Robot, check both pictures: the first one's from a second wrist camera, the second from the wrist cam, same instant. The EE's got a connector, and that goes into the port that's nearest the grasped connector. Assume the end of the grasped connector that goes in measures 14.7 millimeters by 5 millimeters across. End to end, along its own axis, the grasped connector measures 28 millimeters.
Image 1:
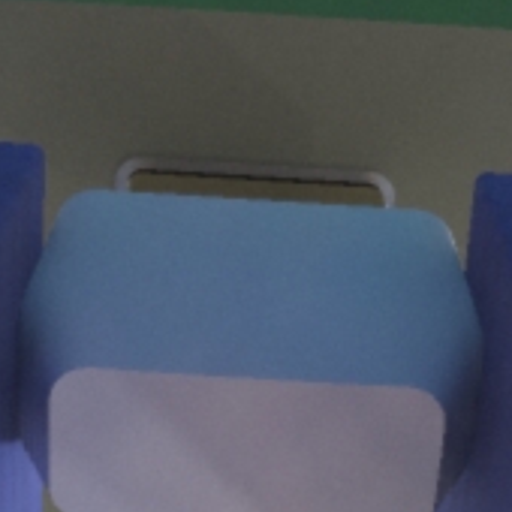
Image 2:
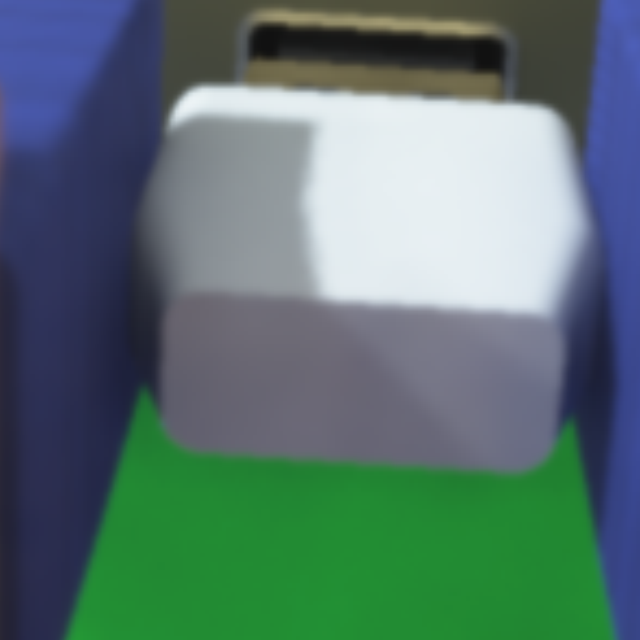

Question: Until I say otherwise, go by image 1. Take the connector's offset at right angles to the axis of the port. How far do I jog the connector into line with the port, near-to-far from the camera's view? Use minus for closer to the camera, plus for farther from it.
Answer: +1.0 mm
